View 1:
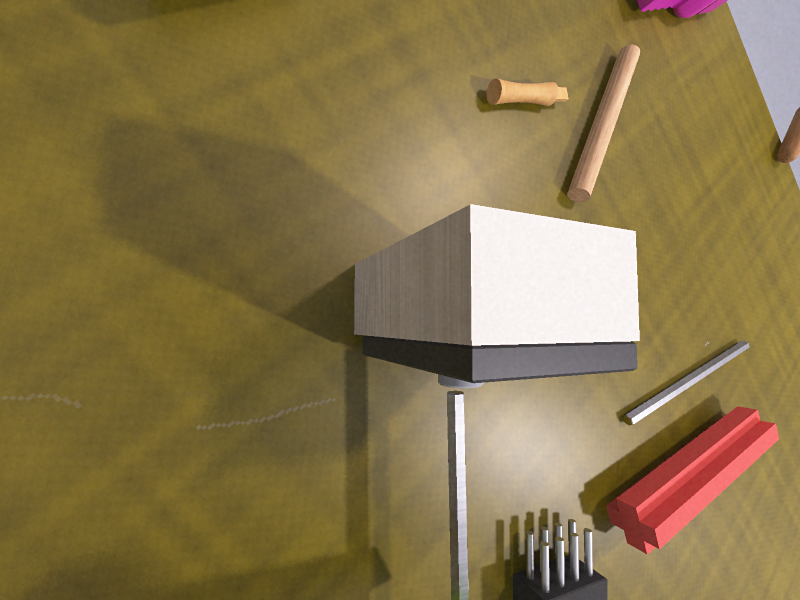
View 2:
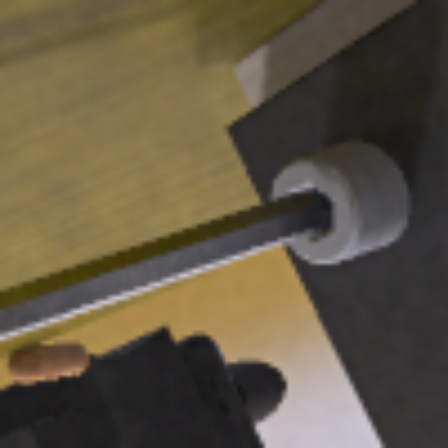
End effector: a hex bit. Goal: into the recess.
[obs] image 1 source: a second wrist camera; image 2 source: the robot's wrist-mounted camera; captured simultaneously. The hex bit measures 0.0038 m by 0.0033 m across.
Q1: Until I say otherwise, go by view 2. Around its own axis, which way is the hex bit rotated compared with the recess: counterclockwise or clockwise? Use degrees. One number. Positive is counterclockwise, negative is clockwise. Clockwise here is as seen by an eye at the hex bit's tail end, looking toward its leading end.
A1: 5

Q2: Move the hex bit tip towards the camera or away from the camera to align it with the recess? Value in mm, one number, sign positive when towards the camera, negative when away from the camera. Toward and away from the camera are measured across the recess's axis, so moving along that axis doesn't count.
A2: -1

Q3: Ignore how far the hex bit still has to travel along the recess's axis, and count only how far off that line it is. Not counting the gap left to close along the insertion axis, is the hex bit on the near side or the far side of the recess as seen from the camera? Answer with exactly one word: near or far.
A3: near

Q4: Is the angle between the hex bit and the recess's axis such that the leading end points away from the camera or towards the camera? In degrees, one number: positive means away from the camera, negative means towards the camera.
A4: -1
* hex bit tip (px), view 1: [455, 392]
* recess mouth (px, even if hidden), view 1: [460, 384]
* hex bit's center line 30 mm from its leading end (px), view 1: [458, 547]
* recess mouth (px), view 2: [310, 212]
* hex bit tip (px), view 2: [308, 211]
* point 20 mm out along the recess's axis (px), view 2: [111, 279]
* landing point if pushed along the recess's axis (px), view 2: [321, 207]
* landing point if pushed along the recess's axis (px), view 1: [455, 385]
